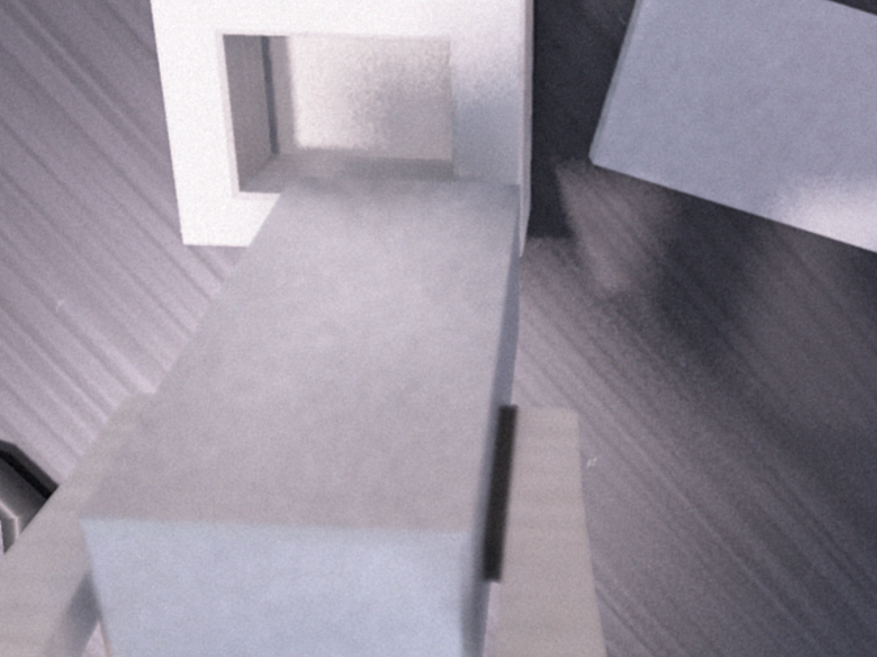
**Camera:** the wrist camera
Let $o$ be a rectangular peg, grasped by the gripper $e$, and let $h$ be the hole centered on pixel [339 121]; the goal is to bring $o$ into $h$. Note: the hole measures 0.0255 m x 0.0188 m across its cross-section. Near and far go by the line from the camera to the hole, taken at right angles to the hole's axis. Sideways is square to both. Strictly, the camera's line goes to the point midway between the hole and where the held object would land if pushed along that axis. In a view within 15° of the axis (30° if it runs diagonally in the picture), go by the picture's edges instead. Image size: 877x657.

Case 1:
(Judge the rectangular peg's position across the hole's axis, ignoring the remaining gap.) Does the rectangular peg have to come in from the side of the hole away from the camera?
Yes
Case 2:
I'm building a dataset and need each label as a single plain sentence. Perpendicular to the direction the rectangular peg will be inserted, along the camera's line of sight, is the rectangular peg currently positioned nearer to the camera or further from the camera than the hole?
It is positioned further from the camera.
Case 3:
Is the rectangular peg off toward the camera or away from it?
away
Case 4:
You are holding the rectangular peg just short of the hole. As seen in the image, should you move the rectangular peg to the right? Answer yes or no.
No
